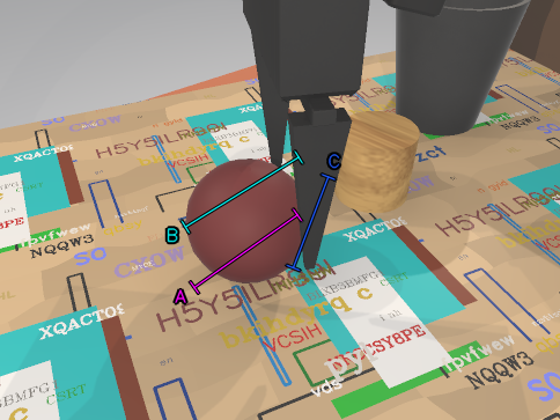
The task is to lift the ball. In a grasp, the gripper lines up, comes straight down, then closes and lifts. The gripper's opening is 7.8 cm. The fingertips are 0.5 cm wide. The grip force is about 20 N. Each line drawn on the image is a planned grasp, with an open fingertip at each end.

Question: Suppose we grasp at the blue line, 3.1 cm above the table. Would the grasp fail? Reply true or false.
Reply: true
